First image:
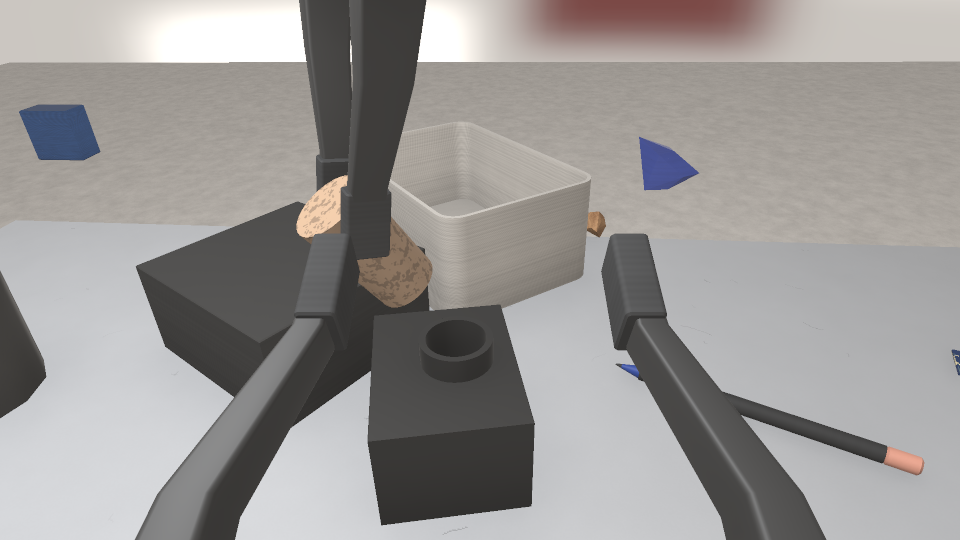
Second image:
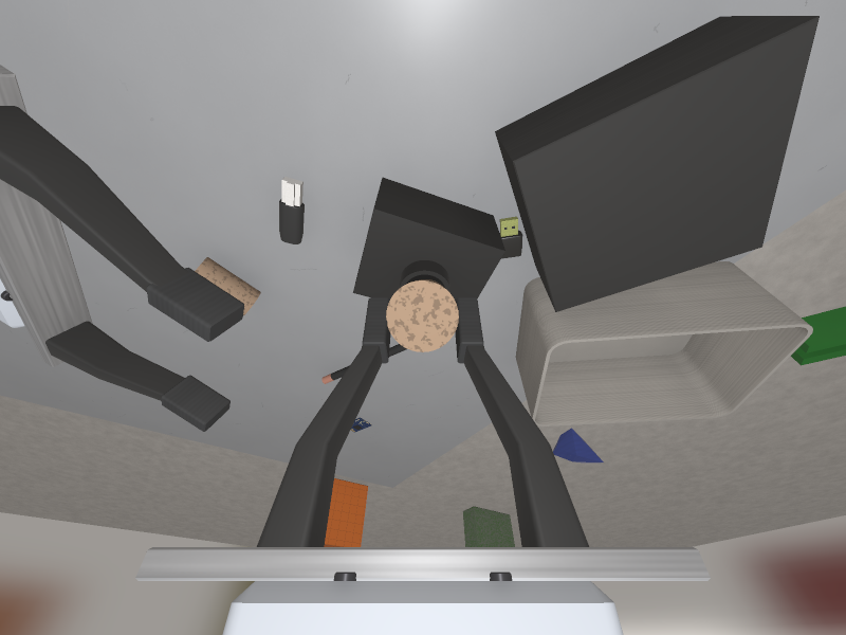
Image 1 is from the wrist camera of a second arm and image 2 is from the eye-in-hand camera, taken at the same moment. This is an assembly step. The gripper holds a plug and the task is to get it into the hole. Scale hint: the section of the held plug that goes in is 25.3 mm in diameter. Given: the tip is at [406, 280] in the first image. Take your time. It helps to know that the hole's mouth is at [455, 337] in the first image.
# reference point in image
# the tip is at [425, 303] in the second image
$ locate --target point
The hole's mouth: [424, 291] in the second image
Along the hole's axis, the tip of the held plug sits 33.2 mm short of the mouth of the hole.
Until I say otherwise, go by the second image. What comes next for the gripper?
Swing the plug's back end 34° to the far side, pivoting on its tip. Shift the plug 1 mm left and 19 mm to the far side. Then slide it straight in.
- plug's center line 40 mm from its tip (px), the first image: [337, 214]
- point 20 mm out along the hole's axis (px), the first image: [453, 297]
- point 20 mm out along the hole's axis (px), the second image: [424, 313]
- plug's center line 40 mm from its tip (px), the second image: [422, 314]
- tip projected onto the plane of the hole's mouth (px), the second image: [425, 266]
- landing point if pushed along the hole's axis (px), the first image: [413, 349]
